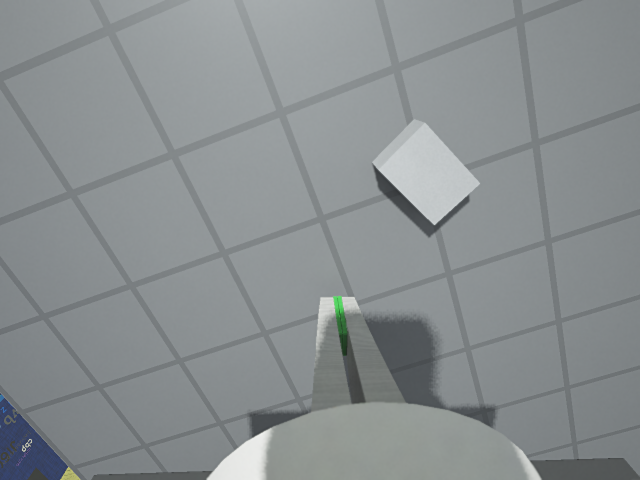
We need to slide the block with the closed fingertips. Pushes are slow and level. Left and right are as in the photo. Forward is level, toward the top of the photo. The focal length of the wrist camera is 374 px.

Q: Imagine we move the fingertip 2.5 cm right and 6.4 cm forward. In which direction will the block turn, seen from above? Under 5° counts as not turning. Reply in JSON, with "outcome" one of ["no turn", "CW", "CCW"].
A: {"outcome": "CW"}

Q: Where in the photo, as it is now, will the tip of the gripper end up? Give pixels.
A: [406, 158]

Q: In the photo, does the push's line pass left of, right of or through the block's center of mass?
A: Left of it

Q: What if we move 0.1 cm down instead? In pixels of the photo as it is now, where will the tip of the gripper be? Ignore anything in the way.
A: [336, 304]

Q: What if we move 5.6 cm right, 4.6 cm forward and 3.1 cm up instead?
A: [524, 232]

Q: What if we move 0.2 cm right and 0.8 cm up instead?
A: [342, 317]

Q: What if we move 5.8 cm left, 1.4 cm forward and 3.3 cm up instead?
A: [171, 327]
